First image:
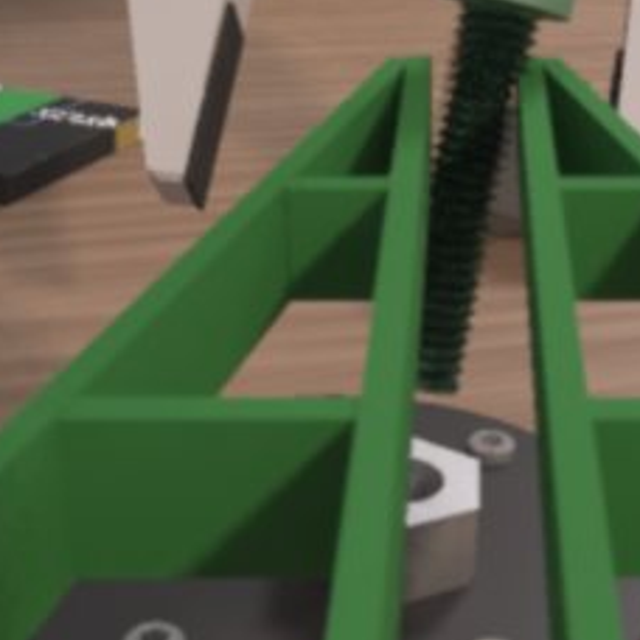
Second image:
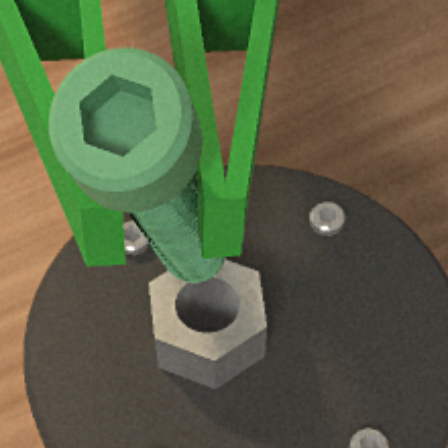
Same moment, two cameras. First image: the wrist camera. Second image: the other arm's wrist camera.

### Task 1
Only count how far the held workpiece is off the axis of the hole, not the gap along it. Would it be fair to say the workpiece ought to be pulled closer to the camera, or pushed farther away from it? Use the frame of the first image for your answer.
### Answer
pushed
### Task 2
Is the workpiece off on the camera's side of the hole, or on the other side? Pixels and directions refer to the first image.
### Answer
the camera's side
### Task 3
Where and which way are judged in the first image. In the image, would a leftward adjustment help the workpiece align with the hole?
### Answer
Yes
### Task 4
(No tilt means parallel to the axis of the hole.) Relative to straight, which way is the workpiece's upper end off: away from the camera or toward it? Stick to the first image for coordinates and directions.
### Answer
Its upper end is off away from the camera.
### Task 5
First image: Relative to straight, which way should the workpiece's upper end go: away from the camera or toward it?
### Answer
Its upper end should go toward the camera.
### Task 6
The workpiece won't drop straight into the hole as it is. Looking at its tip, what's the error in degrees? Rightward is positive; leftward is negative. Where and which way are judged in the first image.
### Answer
-10°
